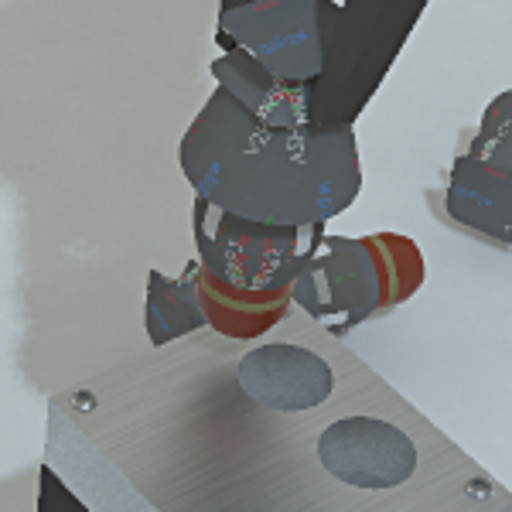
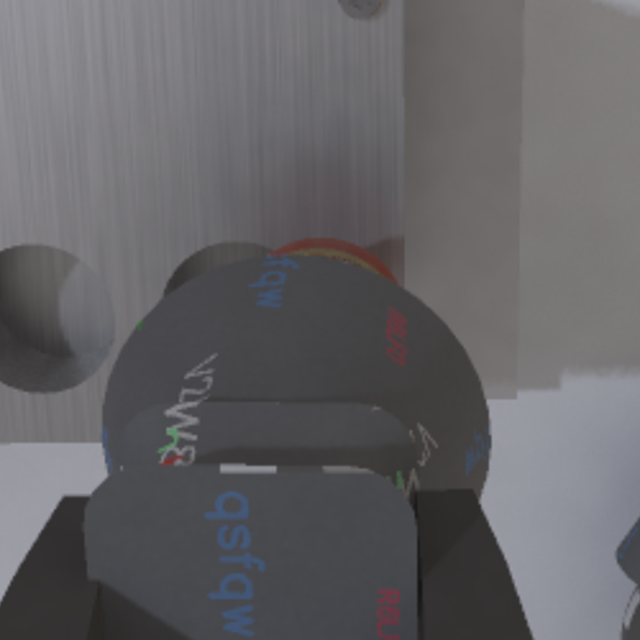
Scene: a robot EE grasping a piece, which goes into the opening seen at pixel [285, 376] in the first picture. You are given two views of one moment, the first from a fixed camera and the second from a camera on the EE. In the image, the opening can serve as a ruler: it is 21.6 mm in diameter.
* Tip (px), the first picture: (237, 314)
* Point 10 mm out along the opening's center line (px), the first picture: (290, 343)
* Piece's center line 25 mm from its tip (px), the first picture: (256, 230)
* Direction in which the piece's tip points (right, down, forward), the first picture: [-0.13, 0.80, 0.59]
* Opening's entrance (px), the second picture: (237, 317)
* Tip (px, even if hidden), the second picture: (325, 304)
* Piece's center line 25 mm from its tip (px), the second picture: (310, 374)
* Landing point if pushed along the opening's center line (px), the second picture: (327, 281)
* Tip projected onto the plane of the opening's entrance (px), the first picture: (232, 352)

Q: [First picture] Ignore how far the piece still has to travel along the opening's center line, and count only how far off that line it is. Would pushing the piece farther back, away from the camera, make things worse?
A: Yes

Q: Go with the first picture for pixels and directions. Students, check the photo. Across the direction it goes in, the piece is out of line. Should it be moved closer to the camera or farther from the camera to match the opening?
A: Closer

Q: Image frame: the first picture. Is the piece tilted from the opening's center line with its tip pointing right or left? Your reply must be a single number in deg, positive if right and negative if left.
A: -4

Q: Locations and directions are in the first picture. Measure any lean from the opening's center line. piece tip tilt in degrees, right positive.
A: -4

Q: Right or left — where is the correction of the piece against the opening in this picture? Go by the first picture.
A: Right

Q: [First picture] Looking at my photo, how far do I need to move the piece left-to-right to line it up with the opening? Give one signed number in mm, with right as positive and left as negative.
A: +12 mm

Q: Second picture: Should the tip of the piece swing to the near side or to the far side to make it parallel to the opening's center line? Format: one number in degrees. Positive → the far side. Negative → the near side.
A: 3

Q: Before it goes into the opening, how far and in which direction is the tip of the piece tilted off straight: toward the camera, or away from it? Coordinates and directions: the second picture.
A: 3° toward the camera
